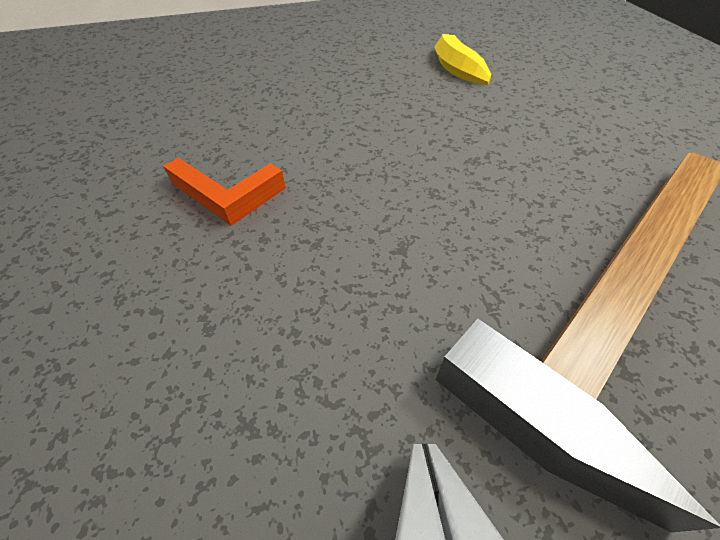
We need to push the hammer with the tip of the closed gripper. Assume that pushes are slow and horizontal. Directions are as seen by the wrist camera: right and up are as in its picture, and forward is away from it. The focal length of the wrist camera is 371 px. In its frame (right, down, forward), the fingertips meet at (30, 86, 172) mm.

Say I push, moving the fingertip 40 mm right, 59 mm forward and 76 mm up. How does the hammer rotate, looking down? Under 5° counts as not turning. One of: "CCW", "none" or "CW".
CW

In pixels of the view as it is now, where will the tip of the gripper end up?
(472, 286)

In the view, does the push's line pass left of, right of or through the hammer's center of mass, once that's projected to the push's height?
Left of it
